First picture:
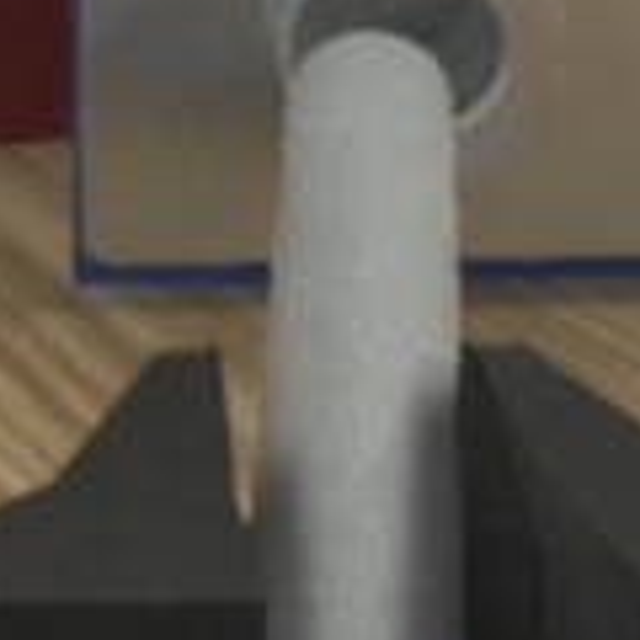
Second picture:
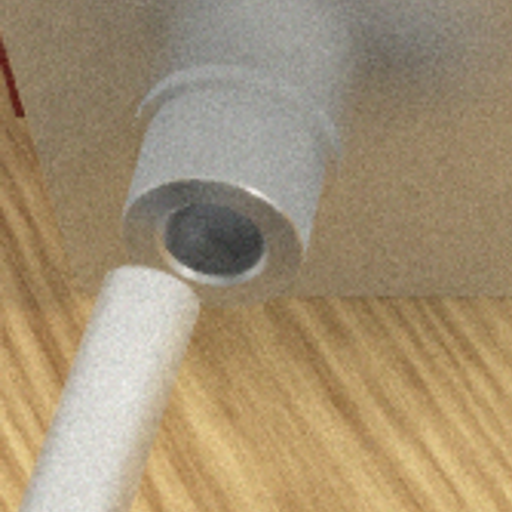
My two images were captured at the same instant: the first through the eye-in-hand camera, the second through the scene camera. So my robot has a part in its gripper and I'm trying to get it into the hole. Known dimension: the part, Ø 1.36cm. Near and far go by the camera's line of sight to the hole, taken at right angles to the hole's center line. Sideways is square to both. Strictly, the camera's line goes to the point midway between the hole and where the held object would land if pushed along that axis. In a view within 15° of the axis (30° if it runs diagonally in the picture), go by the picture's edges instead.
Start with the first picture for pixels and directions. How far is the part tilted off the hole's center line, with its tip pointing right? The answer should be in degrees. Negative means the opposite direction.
10
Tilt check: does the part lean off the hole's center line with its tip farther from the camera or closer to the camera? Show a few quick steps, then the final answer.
Tip at x=368, y=103
50 mm back along its center line: x=356, y=524
If it were straight, that would be at x=472, y=424
The difference has a component of 65.7 px farther from the camera
At about 13.14 px/mm, that's 65.7 / 13.14 = 5.0 mm
Its rear end leans asin(5.0 / 50) = 6° that way, so its tip points closer to the camera
=> closer
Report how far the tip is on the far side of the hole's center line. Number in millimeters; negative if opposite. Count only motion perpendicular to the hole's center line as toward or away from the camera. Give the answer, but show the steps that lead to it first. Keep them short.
The first picture: tip at x=368, y=103, hole at x=426, y=57
The second picture: tip at x=151, y=296, hole at x=211, y=245
Let g be the gap along the axis, d the offset away from the first picture's camera, and s the offset to the right in the first picture
s ≈ -6.0 mm
In the first picture it looks 1.6 mm out along the axis: 0.4 g + 0.91 d + 0.04 s = 1.6
In the second picture it looks 8.9 mm out along the axis: 0.72 g + 0.51 d - 0.47 s = 8.9
Solving: g = 10.2 mm, d = -2.5 mm
=> -2.5
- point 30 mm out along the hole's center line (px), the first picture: x=488, y=206
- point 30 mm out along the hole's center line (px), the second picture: x=170, y=400
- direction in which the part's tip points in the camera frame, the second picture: [0.14, -0.81, 0.56]
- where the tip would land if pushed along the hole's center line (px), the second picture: x=165, y=244
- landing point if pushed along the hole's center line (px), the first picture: x=353, y=57
